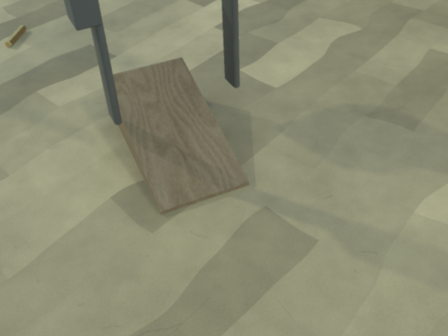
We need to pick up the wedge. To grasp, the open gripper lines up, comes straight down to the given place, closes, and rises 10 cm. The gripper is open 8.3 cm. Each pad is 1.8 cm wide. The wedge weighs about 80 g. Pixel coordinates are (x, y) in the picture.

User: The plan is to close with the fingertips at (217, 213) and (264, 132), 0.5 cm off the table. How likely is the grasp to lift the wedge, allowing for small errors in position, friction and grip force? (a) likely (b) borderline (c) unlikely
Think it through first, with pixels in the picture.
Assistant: Way in: clear.
The fingers overlap it by 0.4 cm from their tips.
They meet a corner or a slope.
That's too steep for friction to hold.
Answer: c
